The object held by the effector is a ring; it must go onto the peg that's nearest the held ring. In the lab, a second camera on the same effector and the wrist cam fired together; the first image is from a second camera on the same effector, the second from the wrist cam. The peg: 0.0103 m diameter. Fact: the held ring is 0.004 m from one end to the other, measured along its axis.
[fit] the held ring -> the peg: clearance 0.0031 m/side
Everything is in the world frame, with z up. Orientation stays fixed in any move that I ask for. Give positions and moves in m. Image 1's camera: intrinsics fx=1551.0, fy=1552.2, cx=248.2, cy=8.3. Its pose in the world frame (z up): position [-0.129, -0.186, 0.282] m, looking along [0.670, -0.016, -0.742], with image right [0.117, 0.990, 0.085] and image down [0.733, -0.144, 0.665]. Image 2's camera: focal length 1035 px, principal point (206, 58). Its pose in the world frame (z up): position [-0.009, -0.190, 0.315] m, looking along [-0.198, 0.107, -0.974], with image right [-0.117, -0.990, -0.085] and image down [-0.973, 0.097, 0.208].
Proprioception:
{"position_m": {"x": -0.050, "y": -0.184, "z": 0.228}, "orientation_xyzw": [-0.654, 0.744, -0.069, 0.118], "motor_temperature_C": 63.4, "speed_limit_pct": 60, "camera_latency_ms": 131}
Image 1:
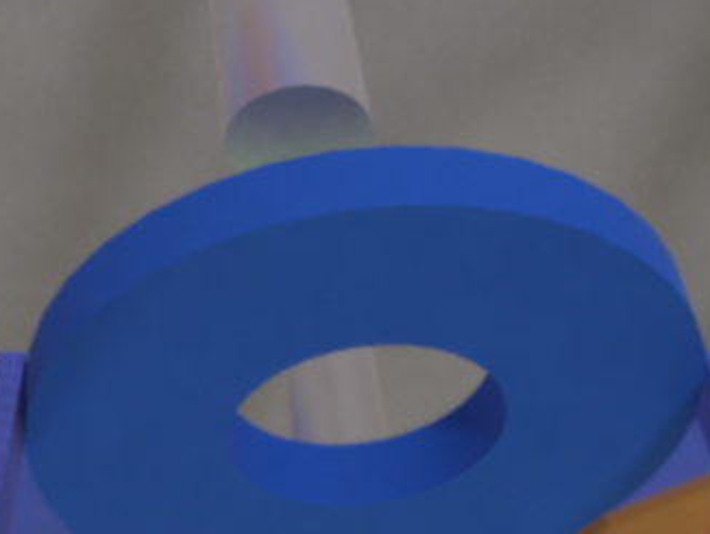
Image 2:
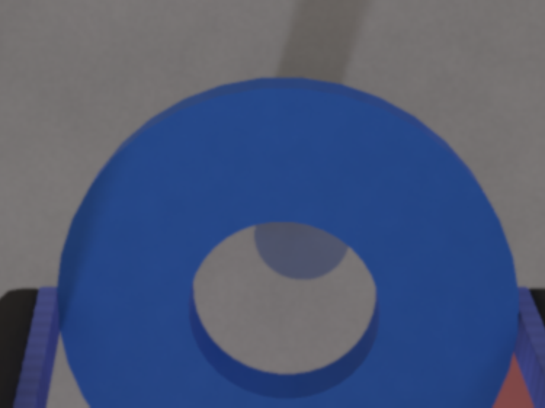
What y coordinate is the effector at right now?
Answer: -0.184 m

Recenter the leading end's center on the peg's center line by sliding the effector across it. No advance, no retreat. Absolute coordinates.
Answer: {"x": -0.052, "y": -0.186, "z": 0.228}
